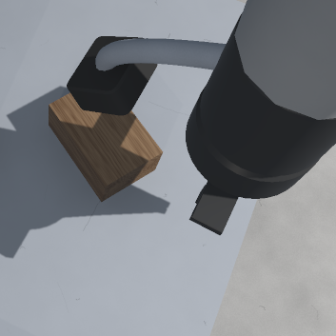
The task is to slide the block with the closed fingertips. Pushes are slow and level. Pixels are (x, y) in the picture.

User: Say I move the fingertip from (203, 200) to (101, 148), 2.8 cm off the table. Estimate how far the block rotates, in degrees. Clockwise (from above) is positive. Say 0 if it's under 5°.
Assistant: 10
